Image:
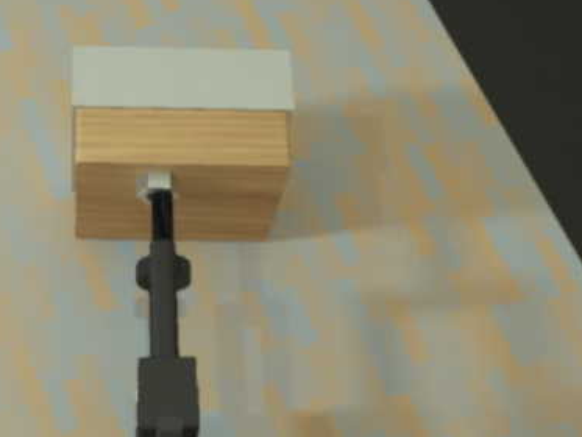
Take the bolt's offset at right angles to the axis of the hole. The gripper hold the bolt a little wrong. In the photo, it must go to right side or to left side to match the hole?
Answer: Left side
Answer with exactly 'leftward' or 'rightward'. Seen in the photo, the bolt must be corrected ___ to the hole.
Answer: leftward
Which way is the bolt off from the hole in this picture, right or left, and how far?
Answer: Right, 2 mm
